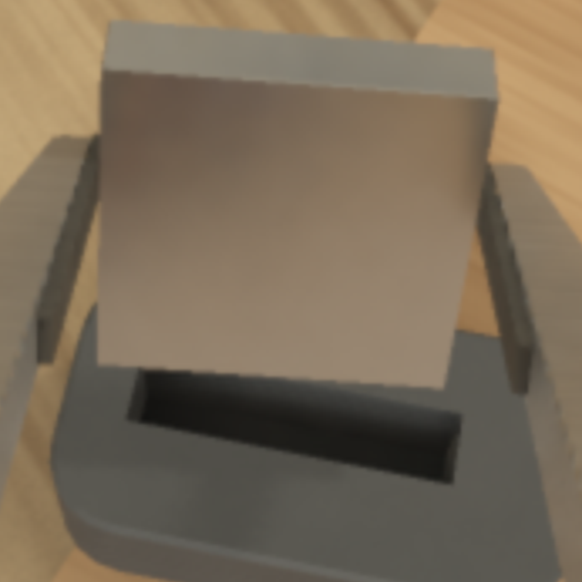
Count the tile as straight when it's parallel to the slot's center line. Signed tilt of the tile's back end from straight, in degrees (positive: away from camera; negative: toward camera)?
+22°
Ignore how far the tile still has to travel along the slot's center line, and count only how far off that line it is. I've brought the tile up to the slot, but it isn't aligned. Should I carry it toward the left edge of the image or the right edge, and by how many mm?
The right edge, 3.0 mm
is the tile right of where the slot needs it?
no
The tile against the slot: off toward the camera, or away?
away
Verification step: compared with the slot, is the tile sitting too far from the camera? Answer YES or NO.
YES
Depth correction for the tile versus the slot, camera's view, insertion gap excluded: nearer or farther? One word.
nearer
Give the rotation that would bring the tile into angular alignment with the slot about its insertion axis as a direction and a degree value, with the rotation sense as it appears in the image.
clockwise 8 deg
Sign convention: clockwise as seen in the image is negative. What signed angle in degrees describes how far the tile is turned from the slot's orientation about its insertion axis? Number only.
8
